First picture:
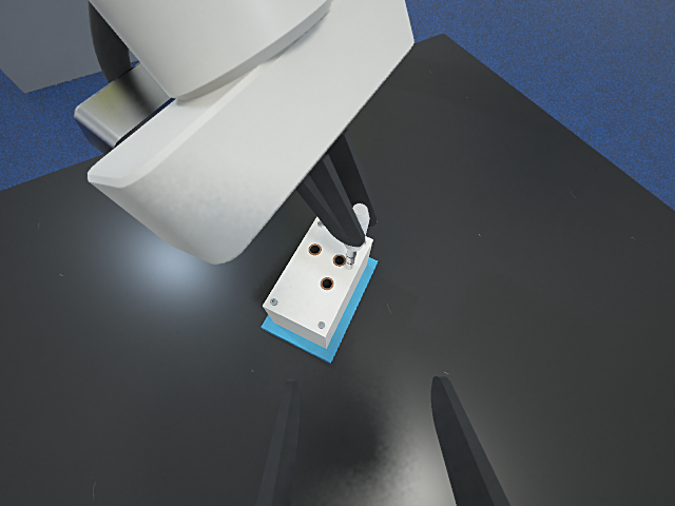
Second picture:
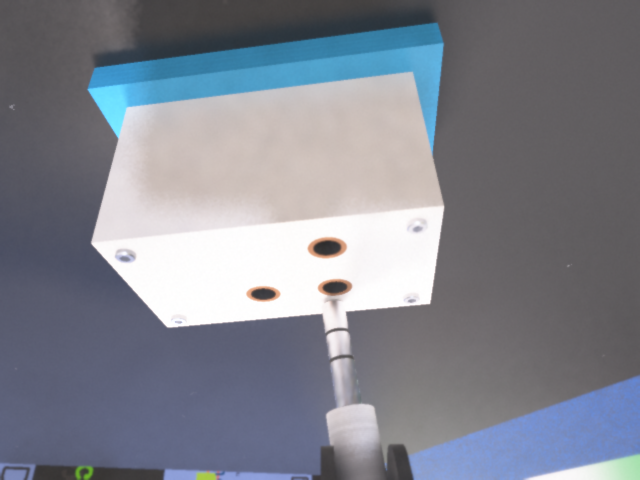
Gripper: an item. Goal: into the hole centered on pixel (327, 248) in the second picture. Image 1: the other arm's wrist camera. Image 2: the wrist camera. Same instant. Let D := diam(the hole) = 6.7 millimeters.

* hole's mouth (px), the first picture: [314, 249]
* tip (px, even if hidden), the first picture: [349, 266]
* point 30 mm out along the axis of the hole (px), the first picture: [312, 227]
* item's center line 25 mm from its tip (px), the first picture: [352, 247]
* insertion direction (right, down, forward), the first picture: [-0.02, 0.45, 0.89]
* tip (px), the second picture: [332, 302]
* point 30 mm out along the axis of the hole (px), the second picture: [334, 374]
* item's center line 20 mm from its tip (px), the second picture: [343, 372]
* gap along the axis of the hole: 0.0003 m
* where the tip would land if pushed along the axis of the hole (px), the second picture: [332, 301]
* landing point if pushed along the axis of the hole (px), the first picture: [349, 266]
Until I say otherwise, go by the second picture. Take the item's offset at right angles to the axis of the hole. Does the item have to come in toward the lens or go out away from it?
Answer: in
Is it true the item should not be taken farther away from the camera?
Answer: Yes
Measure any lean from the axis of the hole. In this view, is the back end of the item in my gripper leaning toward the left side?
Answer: No
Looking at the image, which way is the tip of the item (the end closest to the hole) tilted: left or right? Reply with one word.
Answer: left
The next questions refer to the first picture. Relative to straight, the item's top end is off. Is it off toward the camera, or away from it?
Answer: away
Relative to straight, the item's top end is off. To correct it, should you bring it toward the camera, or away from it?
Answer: toward
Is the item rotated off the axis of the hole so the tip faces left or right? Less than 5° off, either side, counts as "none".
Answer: none
